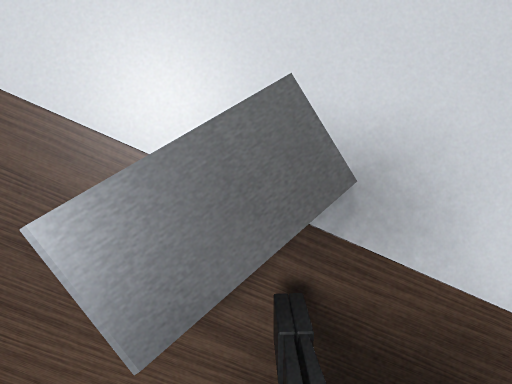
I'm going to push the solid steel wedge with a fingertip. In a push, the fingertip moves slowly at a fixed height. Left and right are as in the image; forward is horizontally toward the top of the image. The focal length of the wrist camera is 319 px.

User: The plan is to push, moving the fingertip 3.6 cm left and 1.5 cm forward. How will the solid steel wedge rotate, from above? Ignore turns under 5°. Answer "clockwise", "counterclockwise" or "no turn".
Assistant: clockwise

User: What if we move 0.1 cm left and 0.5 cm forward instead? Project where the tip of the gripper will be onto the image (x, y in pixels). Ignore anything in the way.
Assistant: (286, 303)

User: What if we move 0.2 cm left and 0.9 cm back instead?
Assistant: (282, 337)
